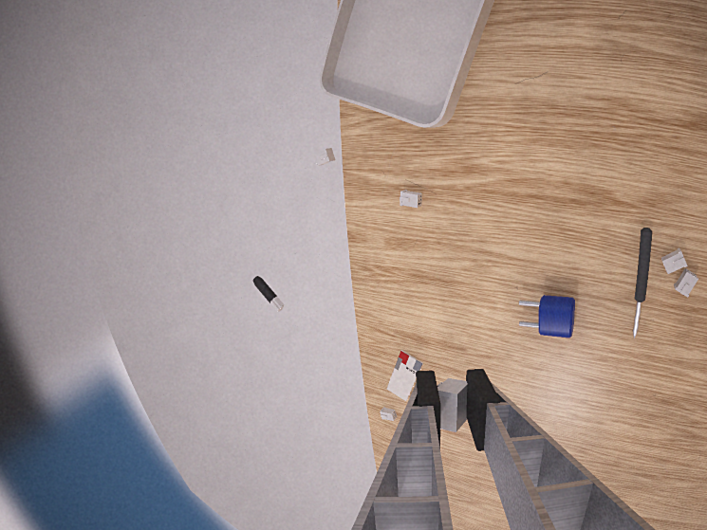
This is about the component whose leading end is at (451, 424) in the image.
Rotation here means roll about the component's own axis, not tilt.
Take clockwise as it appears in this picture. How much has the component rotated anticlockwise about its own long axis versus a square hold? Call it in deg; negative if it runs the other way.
-30

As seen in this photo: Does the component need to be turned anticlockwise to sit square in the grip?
Yes
